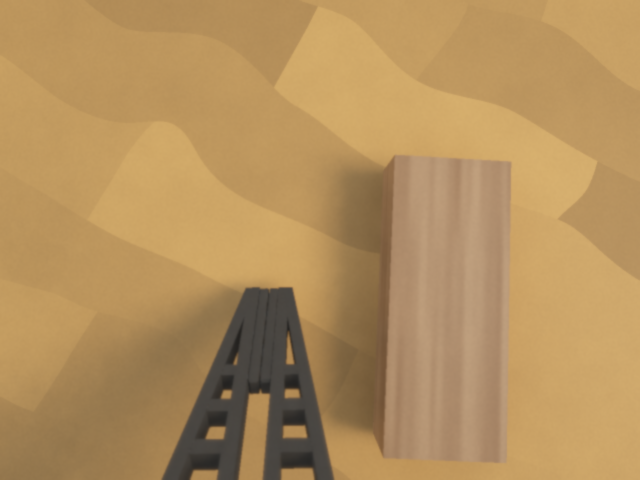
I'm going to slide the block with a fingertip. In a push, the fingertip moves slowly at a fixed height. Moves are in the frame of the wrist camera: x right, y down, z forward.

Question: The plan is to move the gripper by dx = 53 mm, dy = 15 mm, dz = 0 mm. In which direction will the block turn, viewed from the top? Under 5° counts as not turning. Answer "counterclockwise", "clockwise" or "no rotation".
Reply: counterclockwise
